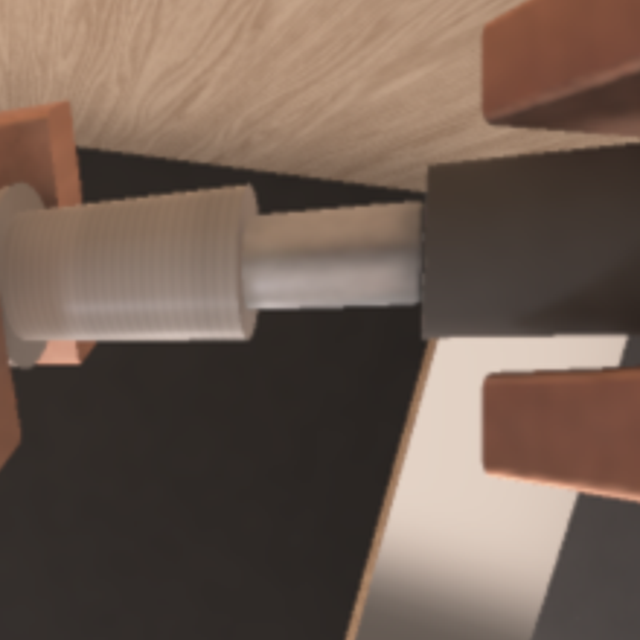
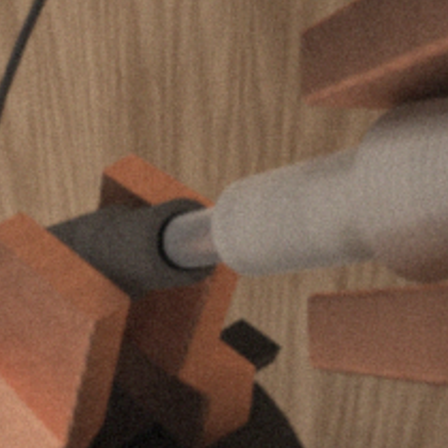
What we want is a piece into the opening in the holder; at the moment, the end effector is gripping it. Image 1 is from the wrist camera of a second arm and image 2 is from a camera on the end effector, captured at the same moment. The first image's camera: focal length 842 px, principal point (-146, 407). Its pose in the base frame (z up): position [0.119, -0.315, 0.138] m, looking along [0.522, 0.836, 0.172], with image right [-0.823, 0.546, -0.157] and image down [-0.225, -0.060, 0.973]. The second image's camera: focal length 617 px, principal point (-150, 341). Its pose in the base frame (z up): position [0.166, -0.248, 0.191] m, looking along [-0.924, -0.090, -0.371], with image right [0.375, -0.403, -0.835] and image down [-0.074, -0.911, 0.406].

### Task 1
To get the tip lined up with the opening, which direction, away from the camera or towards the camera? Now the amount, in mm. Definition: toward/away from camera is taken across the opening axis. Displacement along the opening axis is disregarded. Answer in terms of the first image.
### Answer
0.0 mm
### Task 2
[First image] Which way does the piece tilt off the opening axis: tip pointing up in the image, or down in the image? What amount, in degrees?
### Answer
0°
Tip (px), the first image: (421, 253)
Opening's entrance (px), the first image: (424, 252)
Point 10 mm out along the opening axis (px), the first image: (227, 264)
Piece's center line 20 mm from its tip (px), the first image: (66, 274)
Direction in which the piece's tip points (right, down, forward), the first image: [0.84, 0.03, -0.55]
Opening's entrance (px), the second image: (184, 241)
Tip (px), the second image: (185, 241)
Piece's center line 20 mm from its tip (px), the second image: (382, 200)
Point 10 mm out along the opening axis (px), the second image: (265, 224)
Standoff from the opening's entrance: 0.2 mm
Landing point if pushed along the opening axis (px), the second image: (184, 241)
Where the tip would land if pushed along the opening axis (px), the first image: (424, 252)
